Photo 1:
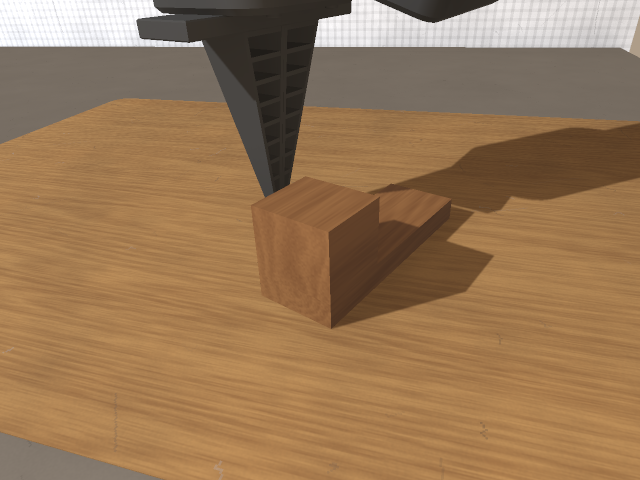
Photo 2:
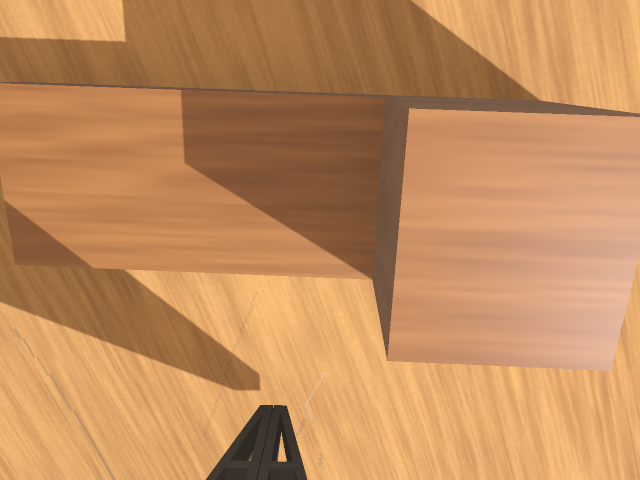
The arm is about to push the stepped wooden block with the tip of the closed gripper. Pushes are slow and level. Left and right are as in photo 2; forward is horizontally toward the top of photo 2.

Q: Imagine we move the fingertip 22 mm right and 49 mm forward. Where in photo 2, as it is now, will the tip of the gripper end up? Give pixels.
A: (390, 182)

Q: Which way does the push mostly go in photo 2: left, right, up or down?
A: up

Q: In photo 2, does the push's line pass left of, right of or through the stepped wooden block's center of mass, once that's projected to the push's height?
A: Right of it

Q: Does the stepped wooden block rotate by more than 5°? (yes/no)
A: yes
